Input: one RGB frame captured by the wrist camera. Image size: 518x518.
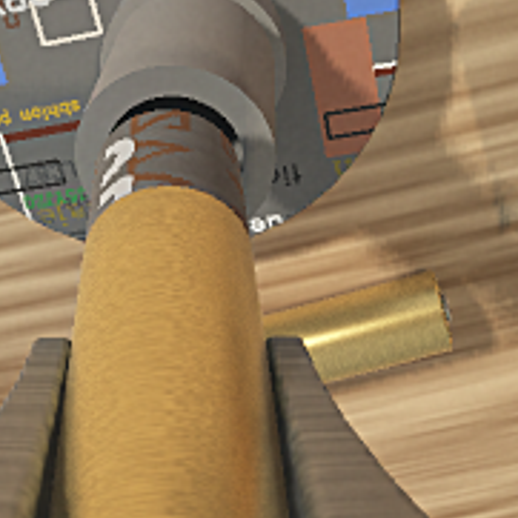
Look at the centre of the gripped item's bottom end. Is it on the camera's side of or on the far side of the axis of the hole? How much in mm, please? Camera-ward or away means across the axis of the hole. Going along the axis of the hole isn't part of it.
3.2 mm to the camera's side
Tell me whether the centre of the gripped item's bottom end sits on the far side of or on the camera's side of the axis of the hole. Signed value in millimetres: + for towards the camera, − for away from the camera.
3.2
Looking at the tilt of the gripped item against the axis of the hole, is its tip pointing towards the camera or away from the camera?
away
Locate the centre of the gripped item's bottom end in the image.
(167, 174)
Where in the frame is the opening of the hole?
(174, 159)
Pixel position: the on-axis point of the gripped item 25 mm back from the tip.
(168, 287)
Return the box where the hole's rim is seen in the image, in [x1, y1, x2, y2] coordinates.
[106, 96, 243, 219]
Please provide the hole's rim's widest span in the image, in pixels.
138
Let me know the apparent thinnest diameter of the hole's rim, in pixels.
122
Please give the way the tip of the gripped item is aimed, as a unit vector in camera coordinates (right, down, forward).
[0.02, -0.48, 0.88]
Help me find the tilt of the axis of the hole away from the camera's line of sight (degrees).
27.9
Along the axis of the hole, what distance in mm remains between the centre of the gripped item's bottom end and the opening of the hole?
10.3 mm
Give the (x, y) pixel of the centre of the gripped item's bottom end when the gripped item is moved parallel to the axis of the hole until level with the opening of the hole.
(174, 138)
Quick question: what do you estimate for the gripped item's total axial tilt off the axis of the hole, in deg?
6.0
